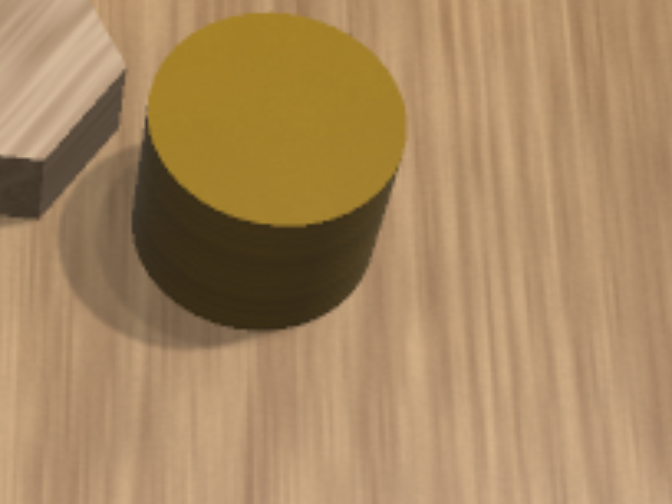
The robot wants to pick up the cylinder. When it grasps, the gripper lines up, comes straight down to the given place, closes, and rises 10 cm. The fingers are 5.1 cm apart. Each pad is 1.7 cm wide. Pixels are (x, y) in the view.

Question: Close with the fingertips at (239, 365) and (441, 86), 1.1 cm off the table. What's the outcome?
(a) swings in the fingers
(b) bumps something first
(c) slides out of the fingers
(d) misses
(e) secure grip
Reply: e
